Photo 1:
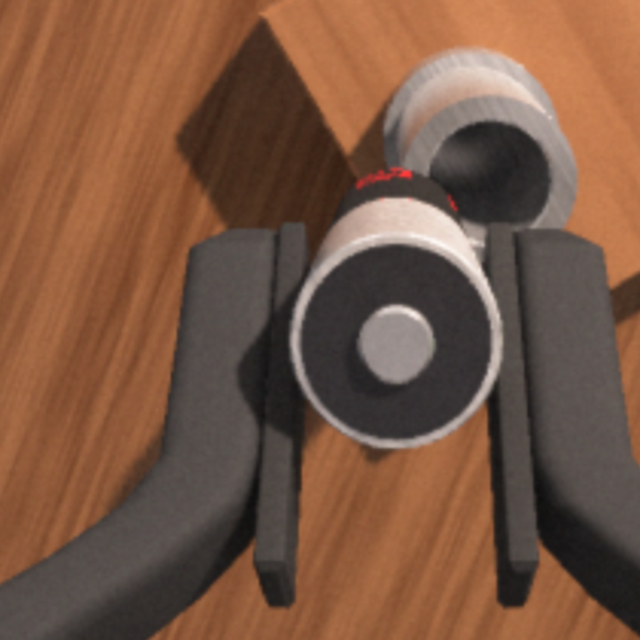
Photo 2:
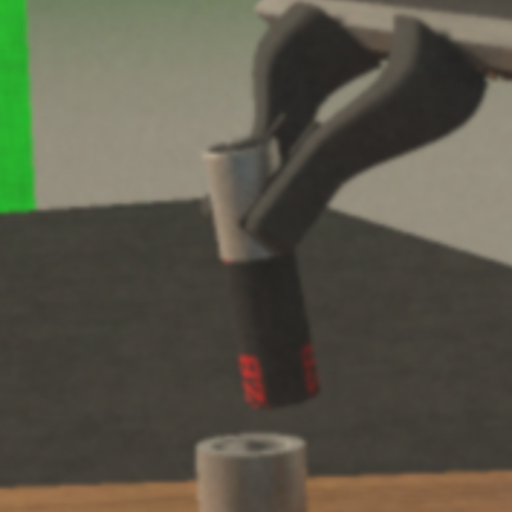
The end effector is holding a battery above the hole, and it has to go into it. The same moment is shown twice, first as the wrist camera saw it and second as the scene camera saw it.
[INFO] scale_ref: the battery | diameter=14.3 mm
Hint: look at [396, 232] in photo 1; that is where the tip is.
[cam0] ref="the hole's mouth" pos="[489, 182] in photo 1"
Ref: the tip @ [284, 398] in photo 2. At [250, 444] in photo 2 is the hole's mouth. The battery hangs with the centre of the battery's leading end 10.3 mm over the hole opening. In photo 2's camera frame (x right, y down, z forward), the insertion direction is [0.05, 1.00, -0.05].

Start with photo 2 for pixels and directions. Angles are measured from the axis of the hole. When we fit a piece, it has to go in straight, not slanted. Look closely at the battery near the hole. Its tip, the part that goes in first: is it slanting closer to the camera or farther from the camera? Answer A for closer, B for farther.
B
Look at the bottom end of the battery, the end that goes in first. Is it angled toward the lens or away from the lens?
away
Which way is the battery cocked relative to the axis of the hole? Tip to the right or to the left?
Right
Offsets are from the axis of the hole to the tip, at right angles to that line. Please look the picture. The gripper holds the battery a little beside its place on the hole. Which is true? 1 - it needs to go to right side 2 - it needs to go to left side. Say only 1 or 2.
2
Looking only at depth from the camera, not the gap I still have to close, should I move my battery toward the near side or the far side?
Toward the far side.
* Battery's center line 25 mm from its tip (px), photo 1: [396, 273]
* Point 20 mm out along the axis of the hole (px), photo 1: [509, 229]
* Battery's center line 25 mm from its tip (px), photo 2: [261, 271]
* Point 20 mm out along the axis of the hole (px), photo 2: [245, 342]
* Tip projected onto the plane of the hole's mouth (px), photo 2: [287, 452]
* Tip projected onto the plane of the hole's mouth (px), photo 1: [394, 208]
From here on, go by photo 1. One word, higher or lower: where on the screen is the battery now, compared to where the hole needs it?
lower
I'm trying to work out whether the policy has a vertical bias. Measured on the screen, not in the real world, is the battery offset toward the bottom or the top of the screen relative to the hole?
Bottom
